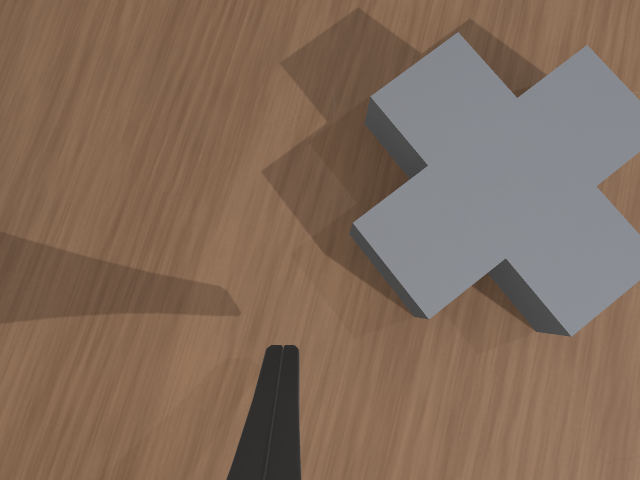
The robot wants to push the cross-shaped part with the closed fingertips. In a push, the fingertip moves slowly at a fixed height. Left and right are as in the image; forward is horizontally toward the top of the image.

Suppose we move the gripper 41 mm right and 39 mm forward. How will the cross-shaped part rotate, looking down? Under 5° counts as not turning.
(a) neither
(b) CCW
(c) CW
c
